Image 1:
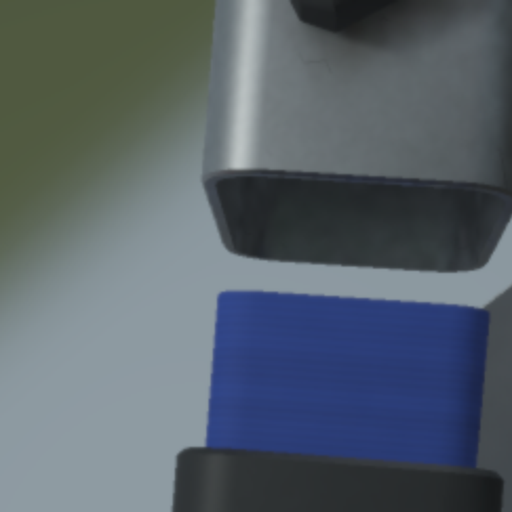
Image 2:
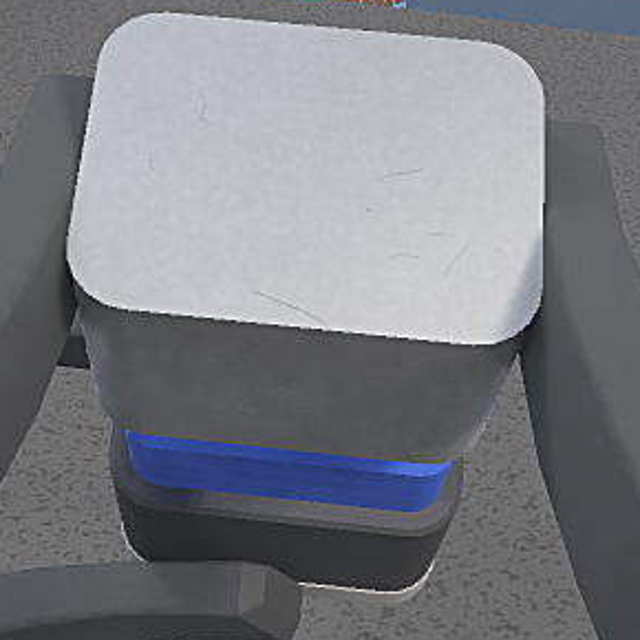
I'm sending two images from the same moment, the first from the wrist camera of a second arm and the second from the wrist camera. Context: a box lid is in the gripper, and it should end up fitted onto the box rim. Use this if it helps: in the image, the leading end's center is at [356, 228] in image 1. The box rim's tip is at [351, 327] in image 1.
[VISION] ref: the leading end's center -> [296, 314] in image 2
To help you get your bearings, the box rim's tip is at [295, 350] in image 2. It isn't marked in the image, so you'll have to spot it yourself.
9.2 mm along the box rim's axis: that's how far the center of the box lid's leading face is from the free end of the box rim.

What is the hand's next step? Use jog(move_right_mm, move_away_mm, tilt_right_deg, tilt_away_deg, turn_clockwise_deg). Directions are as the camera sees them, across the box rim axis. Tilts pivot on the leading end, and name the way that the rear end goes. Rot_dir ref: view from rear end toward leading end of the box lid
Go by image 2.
jog(0.3, -0.3, 0, 0, 0)
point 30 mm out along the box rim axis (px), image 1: [378, 4]
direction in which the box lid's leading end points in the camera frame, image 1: [-0.08, 1.00, 0.03]
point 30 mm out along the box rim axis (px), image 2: [308, 228]
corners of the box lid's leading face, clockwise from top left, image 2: [127, 172], [491, 208], [483, 471], [87, 429]
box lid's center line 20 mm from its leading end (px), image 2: [305, 229]
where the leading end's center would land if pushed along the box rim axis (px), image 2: [293, 347]
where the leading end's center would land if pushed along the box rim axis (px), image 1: [348, 327]
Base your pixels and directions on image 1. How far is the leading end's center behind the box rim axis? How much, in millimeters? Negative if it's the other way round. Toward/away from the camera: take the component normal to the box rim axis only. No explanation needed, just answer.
0
